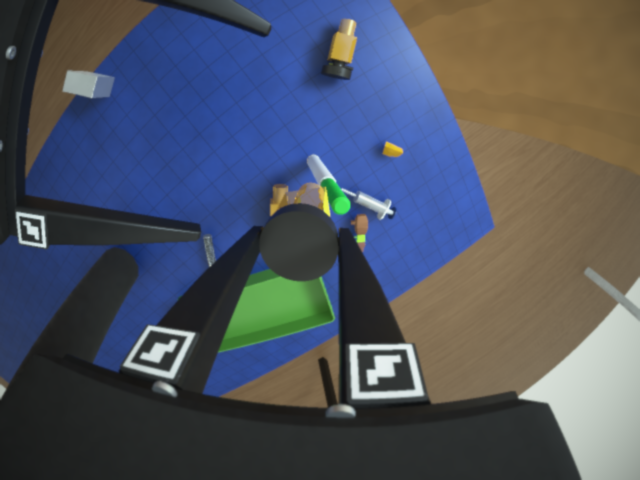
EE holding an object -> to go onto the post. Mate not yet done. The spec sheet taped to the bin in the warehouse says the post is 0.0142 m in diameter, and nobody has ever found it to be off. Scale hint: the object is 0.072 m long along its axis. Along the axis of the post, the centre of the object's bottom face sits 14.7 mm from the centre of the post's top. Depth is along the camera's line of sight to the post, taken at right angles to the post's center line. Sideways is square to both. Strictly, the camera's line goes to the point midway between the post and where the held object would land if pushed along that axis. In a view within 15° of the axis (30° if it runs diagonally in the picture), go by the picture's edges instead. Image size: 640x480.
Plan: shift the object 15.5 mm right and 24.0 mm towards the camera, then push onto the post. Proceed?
No. That move goes the wrong way. Swing the object's rear end 10.2 degrees right and 5.3 degrees away from the camera, pivoting on its leading end. Shift the object 15.5 mm right and 24.0 mm away from the camera. Then push it straight on.
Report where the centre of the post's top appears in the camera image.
(341, 206)
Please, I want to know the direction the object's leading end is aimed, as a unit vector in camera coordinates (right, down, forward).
[0.03, -0.45, 0.89]
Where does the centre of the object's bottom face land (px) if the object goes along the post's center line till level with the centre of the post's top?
(308, 189)
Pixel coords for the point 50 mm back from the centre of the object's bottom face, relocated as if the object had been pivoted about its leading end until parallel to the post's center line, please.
(323, 227)
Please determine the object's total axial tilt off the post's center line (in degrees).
11.5 degrees
